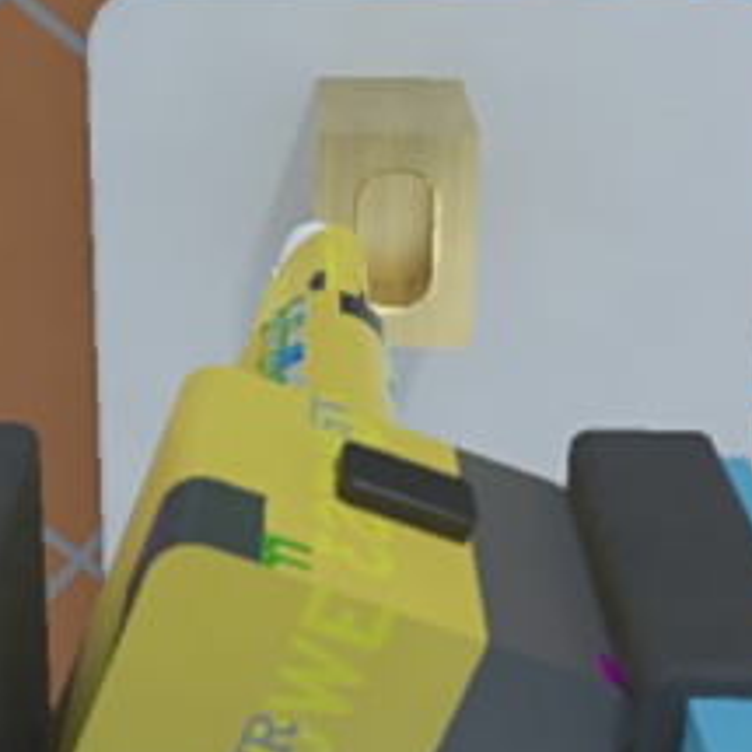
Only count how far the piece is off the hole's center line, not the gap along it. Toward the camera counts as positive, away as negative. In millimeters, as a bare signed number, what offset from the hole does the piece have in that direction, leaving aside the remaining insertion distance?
3
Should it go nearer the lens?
No
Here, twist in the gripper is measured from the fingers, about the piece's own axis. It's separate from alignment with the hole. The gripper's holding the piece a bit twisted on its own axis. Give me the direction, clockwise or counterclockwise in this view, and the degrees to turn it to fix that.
Counterclockwise, 20°
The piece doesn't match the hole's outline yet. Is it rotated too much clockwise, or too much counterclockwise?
It's rotated too much clockwise.
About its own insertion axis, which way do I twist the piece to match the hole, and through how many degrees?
Counterclockwise, through 20 degrees.
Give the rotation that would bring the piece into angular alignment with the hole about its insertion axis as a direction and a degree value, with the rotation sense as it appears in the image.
anticlockwise 20 deg
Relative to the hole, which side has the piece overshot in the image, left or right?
Left
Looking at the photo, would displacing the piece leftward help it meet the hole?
No
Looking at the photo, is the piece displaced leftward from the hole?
Yes
